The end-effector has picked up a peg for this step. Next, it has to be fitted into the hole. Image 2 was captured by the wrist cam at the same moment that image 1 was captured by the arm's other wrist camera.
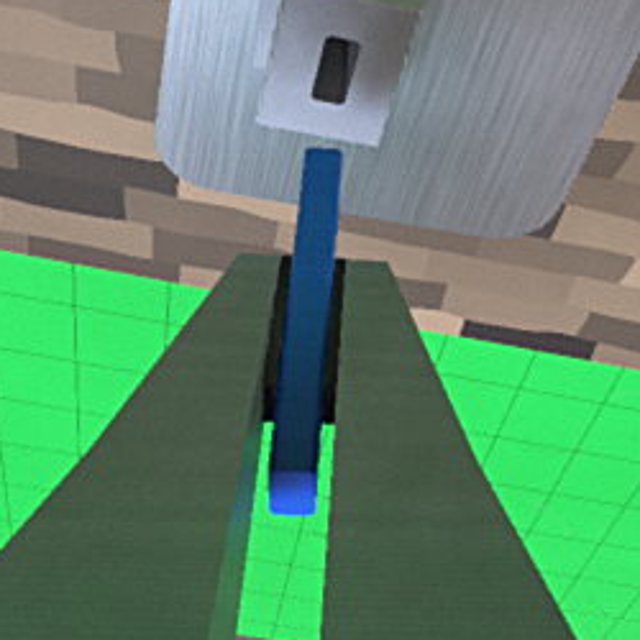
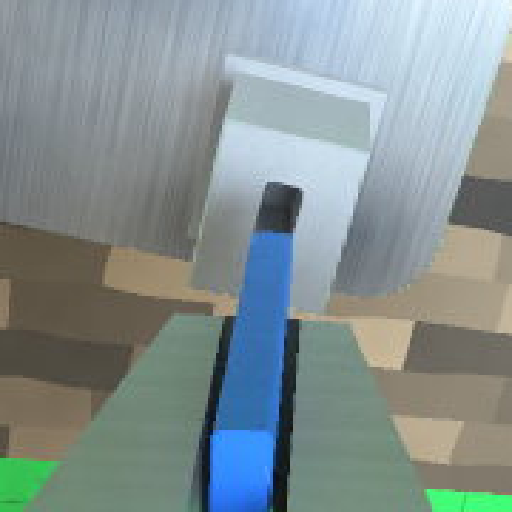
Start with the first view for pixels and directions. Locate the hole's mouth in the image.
(335, 71)
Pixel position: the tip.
(323, 175)
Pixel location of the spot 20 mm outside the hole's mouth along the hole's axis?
(327, 170)
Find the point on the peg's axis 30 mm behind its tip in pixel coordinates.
(301, 401)
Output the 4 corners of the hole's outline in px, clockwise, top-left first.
(325, 34), (362, 42), (344, 106), (309, 99)
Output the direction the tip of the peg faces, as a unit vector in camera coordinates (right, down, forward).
[-0.01, -0.73, 0.69]
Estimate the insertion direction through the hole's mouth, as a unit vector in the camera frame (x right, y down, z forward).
[-0.04, -0.64, 0.77]
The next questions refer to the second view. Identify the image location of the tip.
(270, 277)
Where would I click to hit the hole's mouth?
(275, 223)
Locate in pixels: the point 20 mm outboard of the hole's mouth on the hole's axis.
(262, 310)
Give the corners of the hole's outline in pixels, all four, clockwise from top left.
(266, 179), (305, 188), (285, 265), (247, 256)
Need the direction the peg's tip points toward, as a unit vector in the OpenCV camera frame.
[-0.06, -0.31, 0.95]
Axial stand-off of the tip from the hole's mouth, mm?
17.9 mm
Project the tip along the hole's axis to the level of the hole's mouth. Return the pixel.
(281, 202)
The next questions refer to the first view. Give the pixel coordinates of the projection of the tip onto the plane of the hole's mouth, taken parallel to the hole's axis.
(330, 88)
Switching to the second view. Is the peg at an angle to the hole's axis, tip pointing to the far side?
Yes
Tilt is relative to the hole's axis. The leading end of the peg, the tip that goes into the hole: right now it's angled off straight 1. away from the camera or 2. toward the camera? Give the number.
1
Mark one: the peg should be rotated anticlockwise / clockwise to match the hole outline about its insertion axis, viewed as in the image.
clockwise
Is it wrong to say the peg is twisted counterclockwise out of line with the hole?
No
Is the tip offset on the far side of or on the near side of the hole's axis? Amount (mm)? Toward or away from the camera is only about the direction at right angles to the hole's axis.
Near side, 2.9 mm
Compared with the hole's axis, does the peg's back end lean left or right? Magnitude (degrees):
0 degrees
